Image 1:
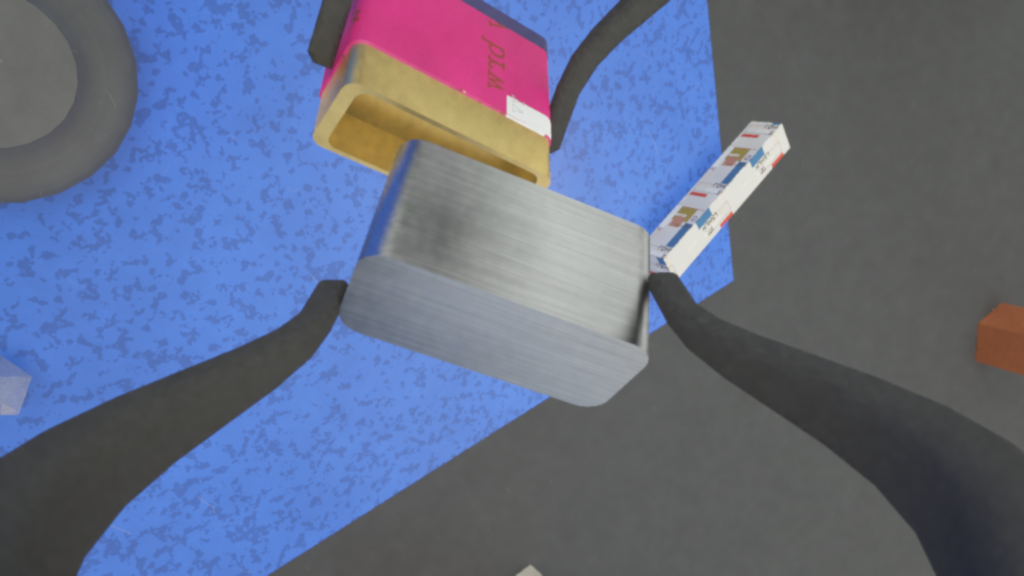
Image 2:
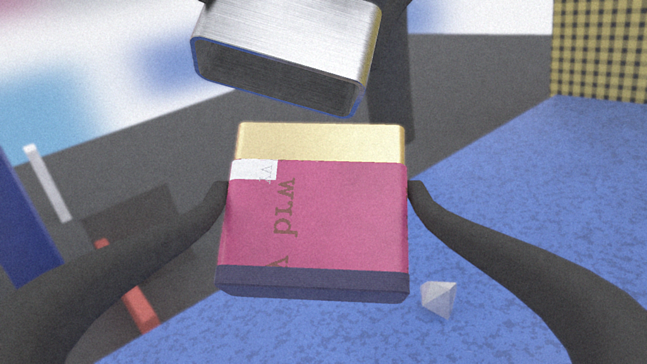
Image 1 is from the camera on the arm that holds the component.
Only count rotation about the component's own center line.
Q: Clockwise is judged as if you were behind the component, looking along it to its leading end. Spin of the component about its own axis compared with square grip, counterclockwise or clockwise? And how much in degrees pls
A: 22° clockwise
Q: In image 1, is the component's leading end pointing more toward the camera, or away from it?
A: away
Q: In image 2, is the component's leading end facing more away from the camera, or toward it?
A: toward
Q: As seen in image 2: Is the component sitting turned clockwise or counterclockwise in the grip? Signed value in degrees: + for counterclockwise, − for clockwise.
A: +22
